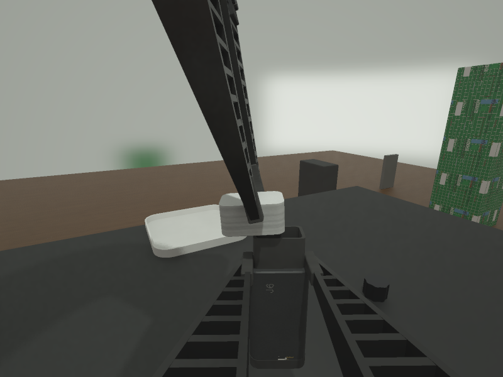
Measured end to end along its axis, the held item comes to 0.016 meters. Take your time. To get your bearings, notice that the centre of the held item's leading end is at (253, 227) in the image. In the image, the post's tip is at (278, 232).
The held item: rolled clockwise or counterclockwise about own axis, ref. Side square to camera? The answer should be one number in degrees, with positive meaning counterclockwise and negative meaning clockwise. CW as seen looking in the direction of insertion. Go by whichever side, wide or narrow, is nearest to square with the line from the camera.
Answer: -2
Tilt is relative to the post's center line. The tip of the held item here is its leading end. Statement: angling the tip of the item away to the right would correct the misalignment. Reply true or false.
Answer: false
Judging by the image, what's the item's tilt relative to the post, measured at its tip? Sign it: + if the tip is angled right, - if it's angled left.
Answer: 2°
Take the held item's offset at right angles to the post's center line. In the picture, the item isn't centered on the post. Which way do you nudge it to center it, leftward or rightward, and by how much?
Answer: Rightward, 13 mm
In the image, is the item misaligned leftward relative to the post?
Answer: Yes
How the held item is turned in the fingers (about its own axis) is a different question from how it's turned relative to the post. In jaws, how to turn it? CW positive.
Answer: +5°
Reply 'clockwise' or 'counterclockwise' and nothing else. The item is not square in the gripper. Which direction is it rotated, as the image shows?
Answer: counterclockwise
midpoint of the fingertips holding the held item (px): (258, 210)
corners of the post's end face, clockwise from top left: (253, 226), (301, 225), (306, 238), (252, 239)
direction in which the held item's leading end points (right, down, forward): [0.05, 0.95, 0.29]
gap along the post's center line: 3 mm
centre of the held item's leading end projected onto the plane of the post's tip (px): (253, 232)
